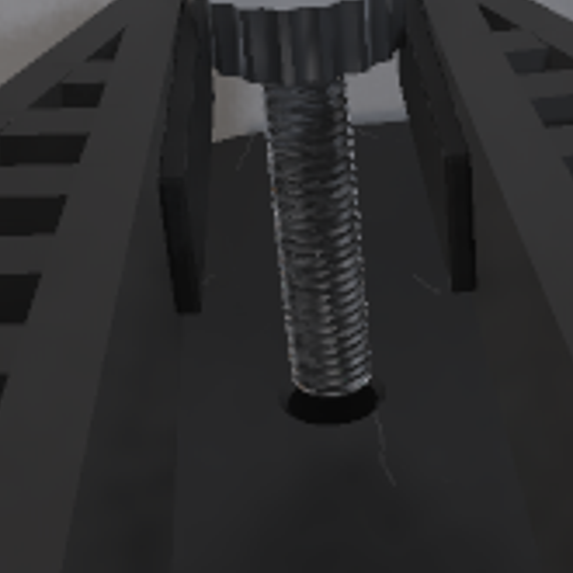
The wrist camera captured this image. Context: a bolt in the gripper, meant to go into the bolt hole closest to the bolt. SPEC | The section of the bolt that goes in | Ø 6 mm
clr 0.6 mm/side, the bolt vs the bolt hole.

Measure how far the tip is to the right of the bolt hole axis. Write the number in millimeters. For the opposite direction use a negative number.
0.1

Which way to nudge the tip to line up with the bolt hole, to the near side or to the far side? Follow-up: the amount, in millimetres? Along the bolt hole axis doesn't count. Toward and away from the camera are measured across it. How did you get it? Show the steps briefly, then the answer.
Tip at [332, 377], bolt hole at [332, 394]
Gap along the axis ≈ 5.9 mm
Pushed straight in, it lands at [338, 437]
Its miss has a component of 43.2 px to the near side
Scale that way ≈ 7.42 px/mm
Offset = 43.2 / 7.42 = 5.8 mm
Final answer: far side, 5.8 mm

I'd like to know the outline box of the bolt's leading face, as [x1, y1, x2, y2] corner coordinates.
[293, 355, 371, 399]

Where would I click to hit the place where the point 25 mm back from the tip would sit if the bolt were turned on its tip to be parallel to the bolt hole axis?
[304, 78]
